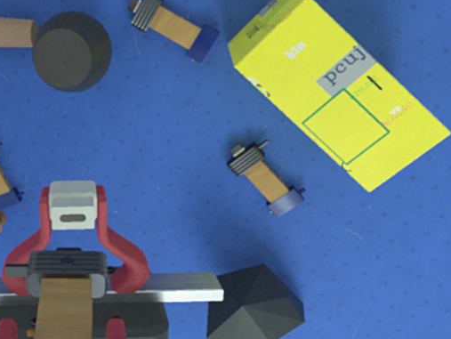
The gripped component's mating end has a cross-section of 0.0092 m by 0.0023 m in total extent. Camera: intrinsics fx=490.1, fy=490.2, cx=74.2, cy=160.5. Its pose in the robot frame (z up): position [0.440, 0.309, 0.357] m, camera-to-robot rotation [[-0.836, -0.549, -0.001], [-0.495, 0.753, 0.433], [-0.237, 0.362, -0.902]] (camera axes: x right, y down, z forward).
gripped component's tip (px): x=68, y=249
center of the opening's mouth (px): x=72, y=218
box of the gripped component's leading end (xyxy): [56, 247, 81, 252]
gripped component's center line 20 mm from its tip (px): x=66, y=287
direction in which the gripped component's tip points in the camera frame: [0.02, -0.42, 0.91]
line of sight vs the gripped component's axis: 35°
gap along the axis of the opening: 25.0 mm
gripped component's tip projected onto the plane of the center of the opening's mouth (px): x=69, y=216
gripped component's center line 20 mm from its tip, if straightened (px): x=68, y=283
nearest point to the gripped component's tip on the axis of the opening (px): x=72, y=251
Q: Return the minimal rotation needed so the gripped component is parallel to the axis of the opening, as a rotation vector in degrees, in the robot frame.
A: [4, 1, 1]
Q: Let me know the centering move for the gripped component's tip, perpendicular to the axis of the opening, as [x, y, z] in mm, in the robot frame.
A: [-1.4, -0.1, -0.3]
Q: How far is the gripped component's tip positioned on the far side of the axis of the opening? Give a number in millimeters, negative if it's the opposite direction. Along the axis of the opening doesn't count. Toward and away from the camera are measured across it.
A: -0.6
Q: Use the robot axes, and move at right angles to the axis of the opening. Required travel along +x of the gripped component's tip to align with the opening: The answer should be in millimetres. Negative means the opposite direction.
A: -1.4
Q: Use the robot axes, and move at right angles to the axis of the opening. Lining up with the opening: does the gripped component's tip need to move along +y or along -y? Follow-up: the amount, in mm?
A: -y, 0.1 mm
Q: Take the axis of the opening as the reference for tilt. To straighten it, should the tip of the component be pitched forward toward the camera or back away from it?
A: The tip should be pitched back away from the camera.
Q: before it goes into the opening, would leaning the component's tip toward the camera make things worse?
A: yes
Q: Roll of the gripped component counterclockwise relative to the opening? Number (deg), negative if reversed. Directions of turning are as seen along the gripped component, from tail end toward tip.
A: -2
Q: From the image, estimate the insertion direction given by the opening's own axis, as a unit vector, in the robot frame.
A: [0.19, 0.14, -0.97]
